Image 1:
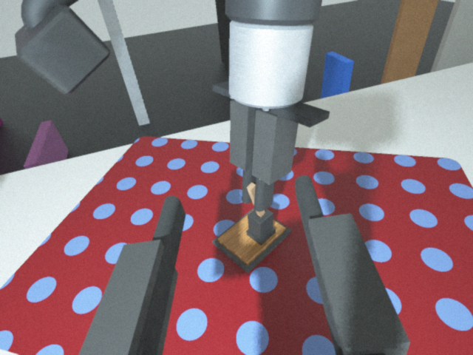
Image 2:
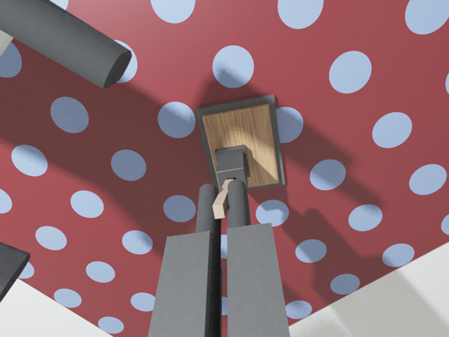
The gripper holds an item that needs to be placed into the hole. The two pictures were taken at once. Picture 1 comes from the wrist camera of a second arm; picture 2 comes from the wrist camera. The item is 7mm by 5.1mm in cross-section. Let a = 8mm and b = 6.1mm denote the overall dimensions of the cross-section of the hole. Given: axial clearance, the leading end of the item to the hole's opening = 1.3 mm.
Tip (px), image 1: (261, 213)
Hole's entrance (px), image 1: (260, 213)
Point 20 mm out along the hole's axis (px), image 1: (259, 200)
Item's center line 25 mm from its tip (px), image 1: (256, 201)
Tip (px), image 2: (230, 184)
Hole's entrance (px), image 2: (232, 183)
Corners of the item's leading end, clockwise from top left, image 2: (225, 179), (233, 178), (234, 188), (227, 189)
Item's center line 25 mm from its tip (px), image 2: (225, 195)
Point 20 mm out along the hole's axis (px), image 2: (232, 199)
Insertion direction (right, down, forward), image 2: [0.03, -0.47, 0.88]
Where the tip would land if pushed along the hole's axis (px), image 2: (230, 183)
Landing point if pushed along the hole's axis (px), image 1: (261, 214)
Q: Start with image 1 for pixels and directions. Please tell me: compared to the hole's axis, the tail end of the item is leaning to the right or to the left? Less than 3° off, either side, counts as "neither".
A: Left
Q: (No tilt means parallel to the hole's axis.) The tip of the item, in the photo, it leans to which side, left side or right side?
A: right
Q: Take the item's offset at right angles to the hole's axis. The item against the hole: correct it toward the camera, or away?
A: away
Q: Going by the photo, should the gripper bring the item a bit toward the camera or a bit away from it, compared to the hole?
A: A bit away from the camera, 1.1 mm.
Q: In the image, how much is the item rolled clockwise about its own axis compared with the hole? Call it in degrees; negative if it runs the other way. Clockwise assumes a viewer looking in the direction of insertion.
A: 0
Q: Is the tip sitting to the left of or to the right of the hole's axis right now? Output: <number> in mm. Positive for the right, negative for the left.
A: 1.1
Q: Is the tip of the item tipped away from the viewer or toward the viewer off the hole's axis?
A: Away
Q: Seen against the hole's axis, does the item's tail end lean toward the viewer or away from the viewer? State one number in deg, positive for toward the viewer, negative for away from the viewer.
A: 14
